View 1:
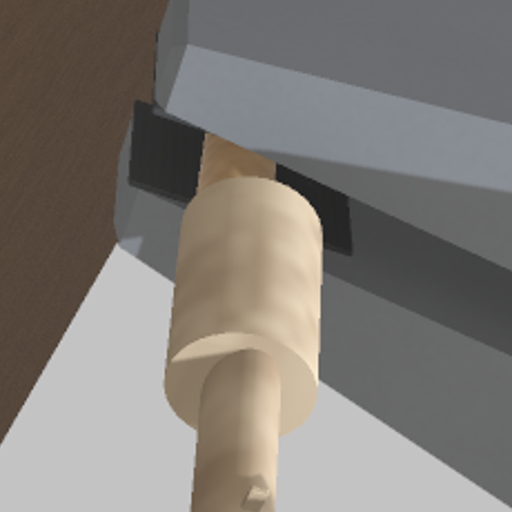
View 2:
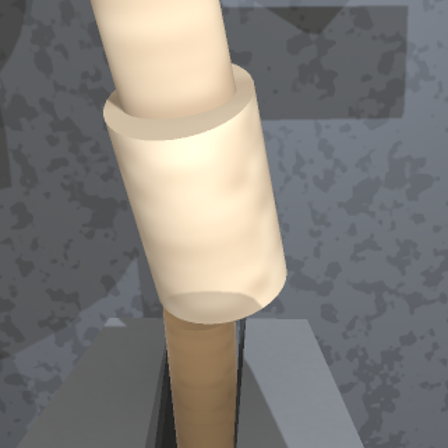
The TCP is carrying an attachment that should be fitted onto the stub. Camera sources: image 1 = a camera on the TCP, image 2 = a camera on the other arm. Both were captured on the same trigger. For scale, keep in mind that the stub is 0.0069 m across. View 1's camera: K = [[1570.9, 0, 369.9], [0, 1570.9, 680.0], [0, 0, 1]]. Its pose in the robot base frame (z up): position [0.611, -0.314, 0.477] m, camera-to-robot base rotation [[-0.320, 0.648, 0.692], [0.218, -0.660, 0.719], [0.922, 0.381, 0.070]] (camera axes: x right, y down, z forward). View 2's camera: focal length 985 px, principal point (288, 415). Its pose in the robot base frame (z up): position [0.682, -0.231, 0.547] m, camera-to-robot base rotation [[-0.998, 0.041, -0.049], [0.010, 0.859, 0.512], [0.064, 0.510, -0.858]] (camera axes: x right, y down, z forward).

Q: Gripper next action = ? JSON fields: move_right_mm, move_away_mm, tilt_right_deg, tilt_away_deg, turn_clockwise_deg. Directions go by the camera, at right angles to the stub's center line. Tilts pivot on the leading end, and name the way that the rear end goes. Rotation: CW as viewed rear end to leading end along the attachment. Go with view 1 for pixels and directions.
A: {"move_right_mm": -1.8, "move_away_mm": 2.1, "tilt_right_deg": -1, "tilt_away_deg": -9, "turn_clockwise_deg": 0}
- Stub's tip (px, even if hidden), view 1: (231, 227)
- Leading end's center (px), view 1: (252, 232)
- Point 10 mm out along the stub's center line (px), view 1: (224, 290)
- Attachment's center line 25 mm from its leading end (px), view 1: (236, 449)
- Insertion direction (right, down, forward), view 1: [0.00, -0.73, 0.68]
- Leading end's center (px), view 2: (222, 281)
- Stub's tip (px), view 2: (199, 308)
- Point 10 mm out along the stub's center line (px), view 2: (192, 218)
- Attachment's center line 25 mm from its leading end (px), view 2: (159, 20)
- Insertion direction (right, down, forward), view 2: [0.00, 0.72, 0.70]
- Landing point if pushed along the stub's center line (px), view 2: (224, 316)
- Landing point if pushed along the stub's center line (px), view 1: (254, 208)
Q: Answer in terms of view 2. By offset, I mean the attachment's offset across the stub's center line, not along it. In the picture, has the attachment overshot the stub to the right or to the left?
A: It has overshot to the right.
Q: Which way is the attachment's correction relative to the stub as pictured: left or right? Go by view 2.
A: Left
